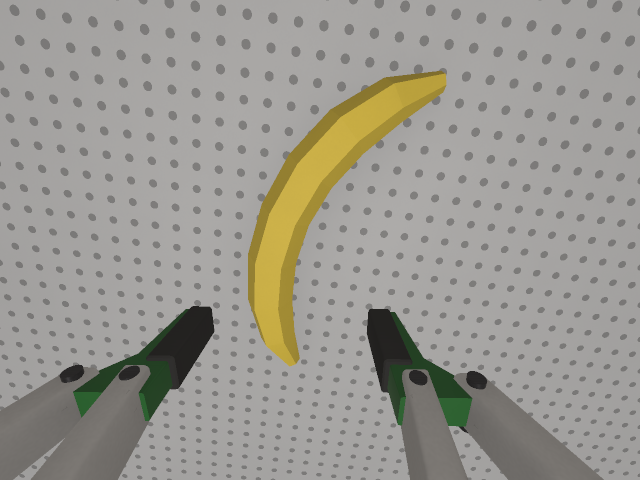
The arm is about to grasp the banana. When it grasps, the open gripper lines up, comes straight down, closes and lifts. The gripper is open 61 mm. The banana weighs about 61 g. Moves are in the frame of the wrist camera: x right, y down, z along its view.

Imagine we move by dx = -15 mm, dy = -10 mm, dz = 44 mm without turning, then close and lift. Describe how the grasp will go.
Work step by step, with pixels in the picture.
Open fingertips: [218, 277] and [326, 279]
Their height above the table: 8 mm
Way in: clear.
The fingers overlap it by 14 mm from their tips.
Width at the pads: 25 mm
Once gripped, the pads press on it about 5° from head-on.
Weight: about 61 g
Center of mass: [303, 222], 38 mm horizontally from the middle of where it's gripped
The pads can hold that.
Answer: It's held firmly, and lifts cleanly.

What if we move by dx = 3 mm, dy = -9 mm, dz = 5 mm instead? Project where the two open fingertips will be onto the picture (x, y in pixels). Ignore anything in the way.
[225, 294] and [371, 296]
